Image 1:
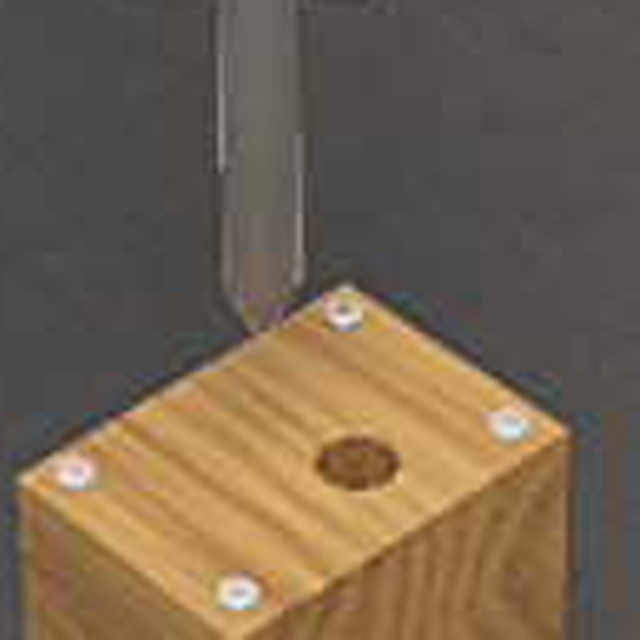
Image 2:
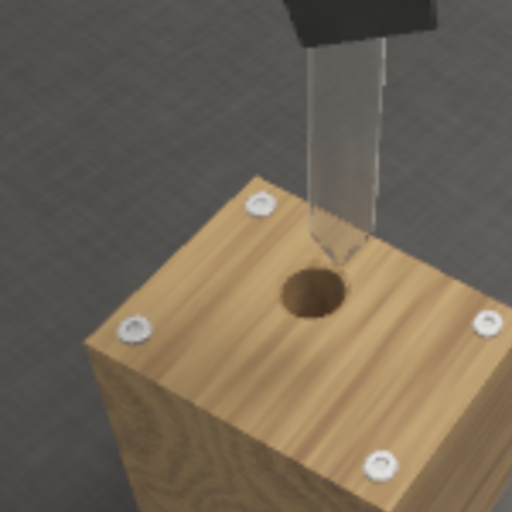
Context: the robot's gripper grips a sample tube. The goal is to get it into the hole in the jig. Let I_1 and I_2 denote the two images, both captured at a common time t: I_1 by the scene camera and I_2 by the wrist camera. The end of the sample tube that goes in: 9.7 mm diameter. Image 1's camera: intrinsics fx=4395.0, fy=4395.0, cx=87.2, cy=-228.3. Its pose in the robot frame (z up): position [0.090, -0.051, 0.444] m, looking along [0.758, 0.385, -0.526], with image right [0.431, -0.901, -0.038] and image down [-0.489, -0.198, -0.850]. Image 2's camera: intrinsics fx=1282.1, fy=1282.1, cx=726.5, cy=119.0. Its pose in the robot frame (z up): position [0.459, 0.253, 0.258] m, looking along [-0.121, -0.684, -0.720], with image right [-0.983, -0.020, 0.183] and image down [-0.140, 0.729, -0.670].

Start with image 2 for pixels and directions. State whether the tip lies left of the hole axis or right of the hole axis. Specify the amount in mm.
Right, 5 mm
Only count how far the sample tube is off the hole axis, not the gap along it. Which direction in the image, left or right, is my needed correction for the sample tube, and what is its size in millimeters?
Left, 5 mm
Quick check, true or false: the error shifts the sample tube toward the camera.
True
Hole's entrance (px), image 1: x=357, y=458
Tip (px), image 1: x=261, y=330
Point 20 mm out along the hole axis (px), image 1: x=356, y=339
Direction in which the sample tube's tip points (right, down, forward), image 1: [0.02, 0.82, 0.57]
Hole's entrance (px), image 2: x=313, y=289
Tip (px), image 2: x=340, y=259
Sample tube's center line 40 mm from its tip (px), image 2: x=346, y=79
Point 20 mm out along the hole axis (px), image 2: x=307, y=219
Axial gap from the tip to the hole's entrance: 24 mm
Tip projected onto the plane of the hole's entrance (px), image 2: x=345, y=342
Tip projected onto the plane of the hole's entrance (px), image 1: x=264, y=474
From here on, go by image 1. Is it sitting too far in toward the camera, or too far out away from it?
Too far in toward the camera
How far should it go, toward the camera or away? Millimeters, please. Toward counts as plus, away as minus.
-3 mm
